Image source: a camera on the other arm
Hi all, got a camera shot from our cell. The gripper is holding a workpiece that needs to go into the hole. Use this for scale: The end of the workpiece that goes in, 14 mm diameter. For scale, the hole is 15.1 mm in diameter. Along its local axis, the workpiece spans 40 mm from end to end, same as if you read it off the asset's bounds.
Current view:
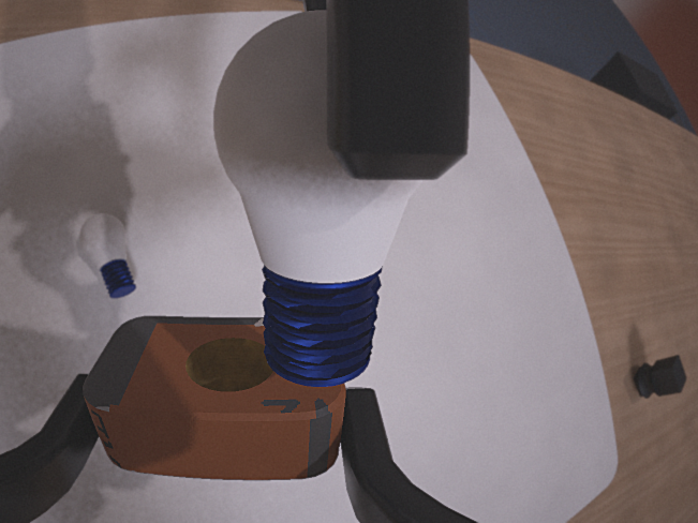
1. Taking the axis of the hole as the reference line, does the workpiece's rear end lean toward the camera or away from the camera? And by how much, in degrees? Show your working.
If it were straight, the workpiece would be seen about 53° from end-on
It's seen about 53° from end-on
Its rear end leans 53 - 53 = 0°
Answer: 0°
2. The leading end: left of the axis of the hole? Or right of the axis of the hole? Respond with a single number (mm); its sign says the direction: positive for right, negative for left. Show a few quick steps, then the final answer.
Leading end at (318, 355), hole at (230, 362)
Gap along the axis ≈ 10.3 mm
Pushed straight in, it lands at (315, 410)
Its miss has a component of 82.8 px right
Scale that way ≈ 6.51 px/mm
Offset = 82.8 / 6.51 = 12.7 mm
Answer: 12.7
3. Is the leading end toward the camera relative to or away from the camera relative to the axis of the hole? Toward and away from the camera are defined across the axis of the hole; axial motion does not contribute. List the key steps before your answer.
Leading end at (318, 355), hole at (230, 362)
Gap along the axis ≈ 10.3 mm
Pushed straight in, it lands at (315, 410)
Its miss has a component of 50.6 px toward the camera
Scale that way ≈ 4.12 px/mm
Offset = 50.6 / 4.12 = 12.3 mm
Answer: Toward
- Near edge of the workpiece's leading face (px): (325, 389)
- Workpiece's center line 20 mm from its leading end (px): (324, 204)
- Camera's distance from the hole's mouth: 6.7 cm
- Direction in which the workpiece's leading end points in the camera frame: [0.00, 0.97, 0.25]
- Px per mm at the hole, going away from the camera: 3.6
